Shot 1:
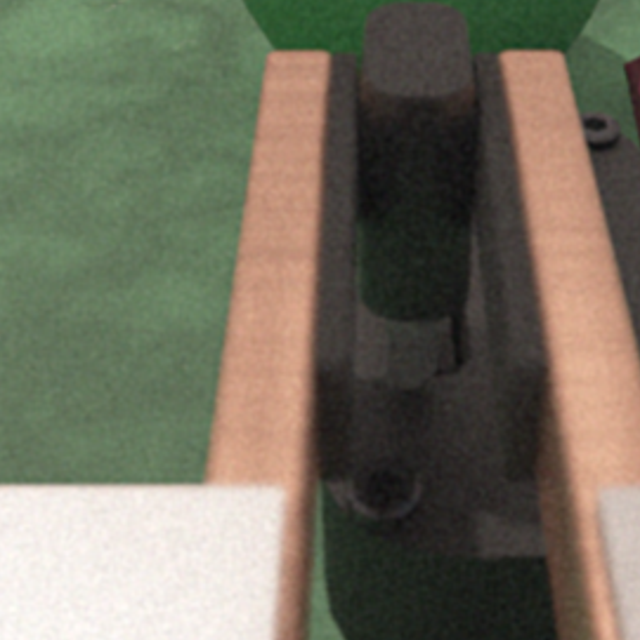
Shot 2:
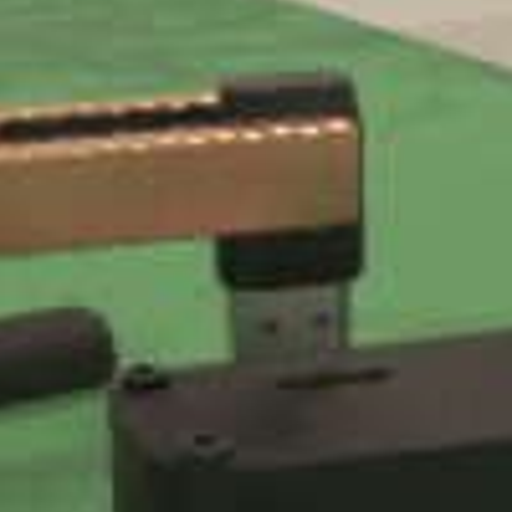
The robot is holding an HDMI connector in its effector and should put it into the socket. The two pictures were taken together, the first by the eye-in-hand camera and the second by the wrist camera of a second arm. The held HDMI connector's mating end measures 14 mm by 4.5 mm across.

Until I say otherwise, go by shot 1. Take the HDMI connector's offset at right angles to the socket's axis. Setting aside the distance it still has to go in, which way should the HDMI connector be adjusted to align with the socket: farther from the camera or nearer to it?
Farther
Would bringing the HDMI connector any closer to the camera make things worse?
Yes
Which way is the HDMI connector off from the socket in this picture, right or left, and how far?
Left, 3.1 mm
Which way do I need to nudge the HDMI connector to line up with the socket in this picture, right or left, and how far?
Right, 3.1 mm
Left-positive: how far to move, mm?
-3.1 mm
